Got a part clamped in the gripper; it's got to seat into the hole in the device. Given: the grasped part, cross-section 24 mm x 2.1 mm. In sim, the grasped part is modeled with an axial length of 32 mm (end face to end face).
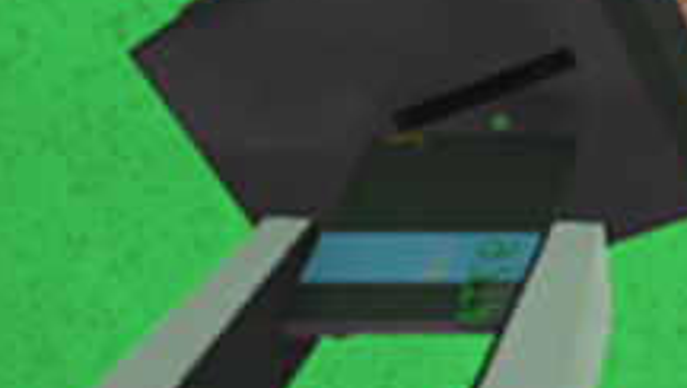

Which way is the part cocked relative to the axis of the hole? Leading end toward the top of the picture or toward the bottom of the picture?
Up

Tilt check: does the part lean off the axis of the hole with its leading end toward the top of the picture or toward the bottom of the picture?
Up

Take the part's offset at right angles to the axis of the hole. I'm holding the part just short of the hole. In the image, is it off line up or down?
down

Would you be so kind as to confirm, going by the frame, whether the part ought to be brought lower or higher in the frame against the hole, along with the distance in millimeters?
Higher, 3.6 mm

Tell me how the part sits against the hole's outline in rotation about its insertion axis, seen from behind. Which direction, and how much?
Clockwise, 22 degrees

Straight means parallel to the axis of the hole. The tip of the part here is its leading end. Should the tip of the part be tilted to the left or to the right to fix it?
The tip should be tilted to the right.

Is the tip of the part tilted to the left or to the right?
The tip is tilted to the left.

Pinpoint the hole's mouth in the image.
(483, 91)

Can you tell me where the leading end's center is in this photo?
(475, 139)

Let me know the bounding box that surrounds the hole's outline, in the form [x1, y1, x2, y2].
[389, 45, 579, 134]

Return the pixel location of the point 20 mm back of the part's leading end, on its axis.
(434, 250)

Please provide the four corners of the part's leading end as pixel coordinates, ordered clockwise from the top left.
(371, 133), (576, 132), (578, 146), (376, 147)

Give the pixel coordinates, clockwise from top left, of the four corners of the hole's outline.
(389, 114), (568, 45), (579, 67), (402, 134)

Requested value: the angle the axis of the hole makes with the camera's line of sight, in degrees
29

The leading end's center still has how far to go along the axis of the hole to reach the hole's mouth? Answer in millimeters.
6.3 mm

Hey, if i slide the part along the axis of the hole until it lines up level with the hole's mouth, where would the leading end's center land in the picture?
(490, 117)
